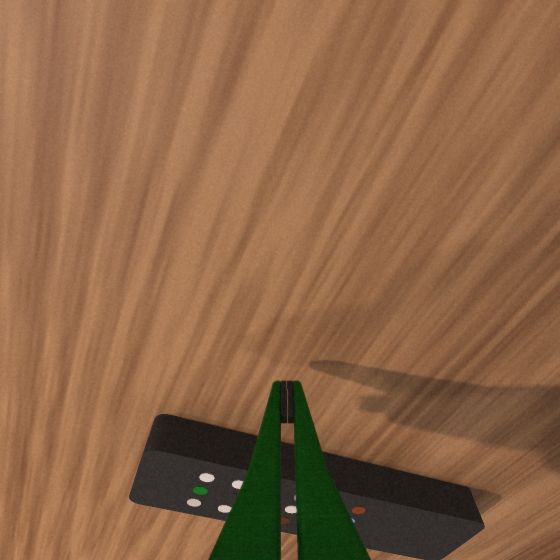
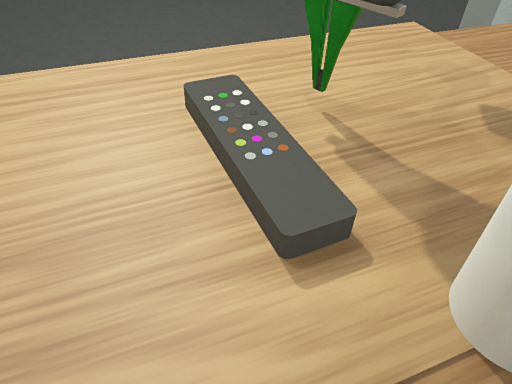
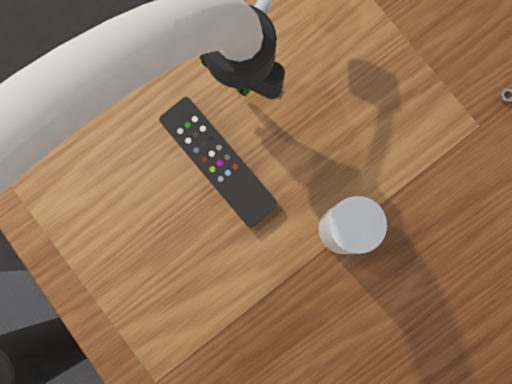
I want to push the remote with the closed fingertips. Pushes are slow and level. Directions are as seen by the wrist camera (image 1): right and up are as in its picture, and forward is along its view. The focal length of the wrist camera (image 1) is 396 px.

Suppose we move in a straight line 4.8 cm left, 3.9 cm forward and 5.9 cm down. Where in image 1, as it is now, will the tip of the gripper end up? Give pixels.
(188, 482)

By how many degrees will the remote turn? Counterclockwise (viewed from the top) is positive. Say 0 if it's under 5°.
15

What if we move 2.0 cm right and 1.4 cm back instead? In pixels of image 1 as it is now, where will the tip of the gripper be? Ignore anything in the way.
(343, 394)
